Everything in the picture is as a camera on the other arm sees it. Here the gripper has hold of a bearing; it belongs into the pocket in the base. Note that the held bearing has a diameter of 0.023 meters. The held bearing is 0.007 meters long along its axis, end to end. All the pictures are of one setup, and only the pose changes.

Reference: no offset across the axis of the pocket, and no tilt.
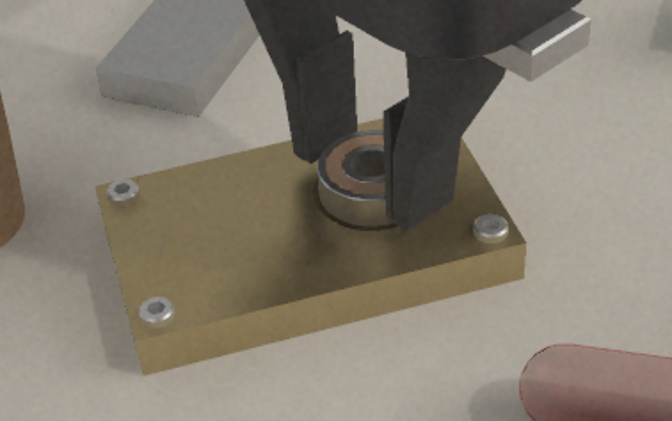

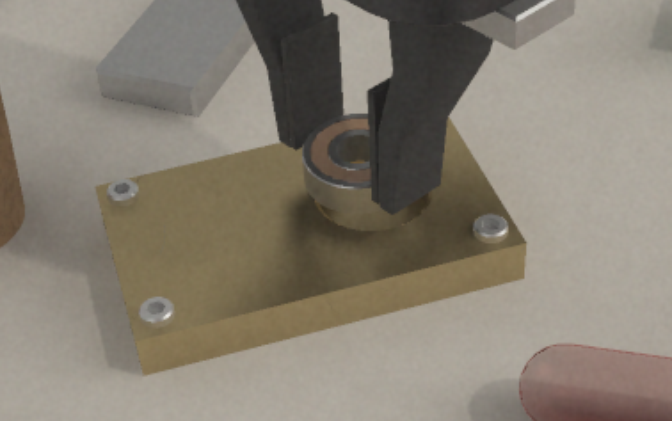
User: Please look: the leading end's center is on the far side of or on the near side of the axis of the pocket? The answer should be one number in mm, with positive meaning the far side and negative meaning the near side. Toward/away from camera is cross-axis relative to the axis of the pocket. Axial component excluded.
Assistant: -1.2
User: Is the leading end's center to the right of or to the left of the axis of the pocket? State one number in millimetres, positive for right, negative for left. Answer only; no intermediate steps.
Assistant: -2.8
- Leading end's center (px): (359, 175)
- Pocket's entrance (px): (372, 190)
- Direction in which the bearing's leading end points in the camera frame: [0.09, 0.67, 0.74]

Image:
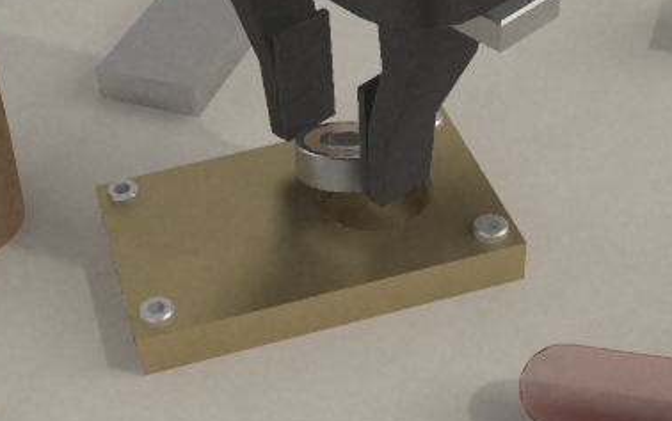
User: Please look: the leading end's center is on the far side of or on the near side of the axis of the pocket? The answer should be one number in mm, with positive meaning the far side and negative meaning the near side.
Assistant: 2.2
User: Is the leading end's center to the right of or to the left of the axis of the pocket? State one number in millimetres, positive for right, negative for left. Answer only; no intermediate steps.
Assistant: -4.8
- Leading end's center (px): (349, 171)
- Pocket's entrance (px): (372, 190)
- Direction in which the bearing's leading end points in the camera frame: [0.03, 0.89, 0.45]

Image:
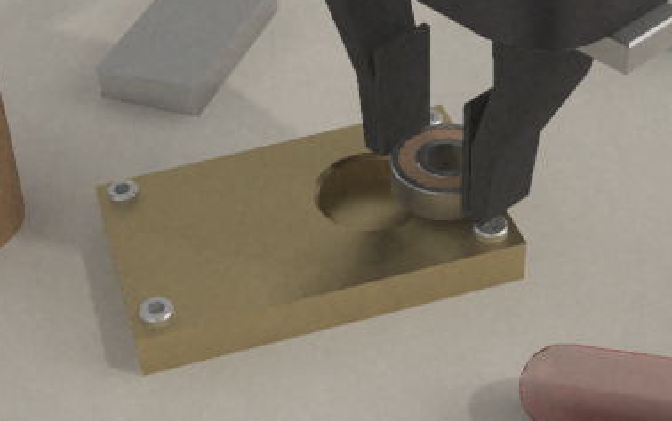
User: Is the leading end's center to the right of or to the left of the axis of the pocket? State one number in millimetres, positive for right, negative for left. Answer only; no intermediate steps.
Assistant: 15.3
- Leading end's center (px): (445, 183)
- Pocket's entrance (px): (372, 190)
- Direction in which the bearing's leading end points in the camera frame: [0.09, 0.71, 0.70]

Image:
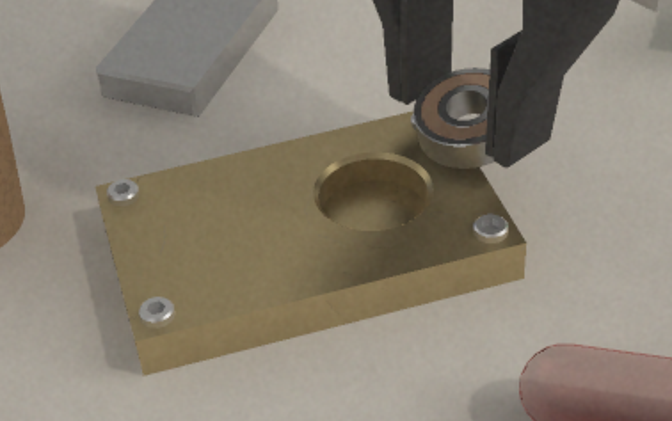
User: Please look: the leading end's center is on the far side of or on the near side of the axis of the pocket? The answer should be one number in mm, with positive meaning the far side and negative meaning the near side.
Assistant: 15.7
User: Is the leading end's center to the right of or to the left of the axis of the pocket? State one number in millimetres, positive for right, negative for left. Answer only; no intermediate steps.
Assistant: 20.9
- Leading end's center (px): (470, 128)
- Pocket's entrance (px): (372, 190)
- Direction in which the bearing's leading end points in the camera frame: [0.25, 0.59, 0.76]

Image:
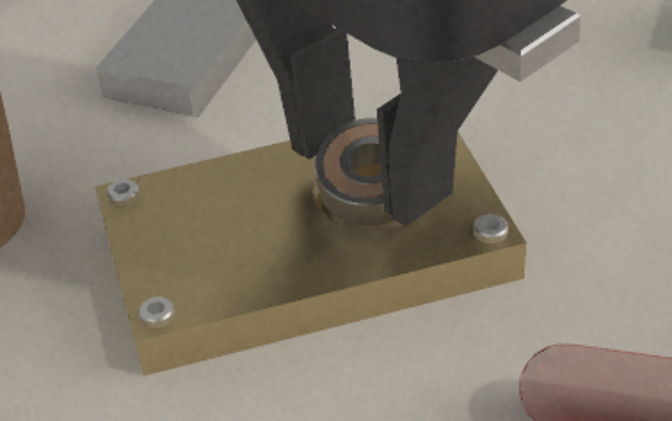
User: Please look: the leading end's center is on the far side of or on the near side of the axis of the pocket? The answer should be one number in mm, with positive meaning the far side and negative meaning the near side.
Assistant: 0.0
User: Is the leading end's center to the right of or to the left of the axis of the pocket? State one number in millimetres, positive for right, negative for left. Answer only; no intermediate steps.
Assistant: 0.0
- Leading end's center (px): (372, 181)
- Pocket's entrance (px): (372, 190)
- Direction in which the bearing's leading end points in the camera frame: [0.15, 0.54, 0.83]

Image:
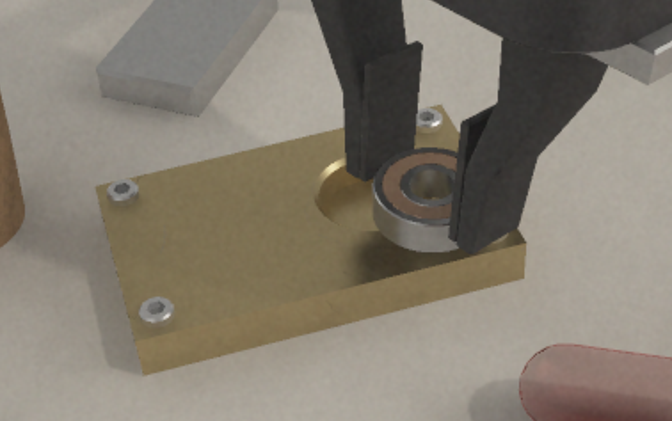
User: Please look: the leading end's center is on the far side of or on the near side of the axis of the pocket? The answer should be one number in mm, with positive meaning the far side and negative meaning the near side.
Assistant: -14.5
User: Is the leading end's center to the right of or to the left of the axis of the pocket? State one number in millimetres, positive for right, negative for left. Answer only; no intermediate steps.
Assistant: 11.6
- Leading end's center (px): (429, 211)
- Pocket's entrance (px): (372, 190)
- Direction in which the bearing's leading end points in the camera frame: [0.04, 0.69, 0.73]
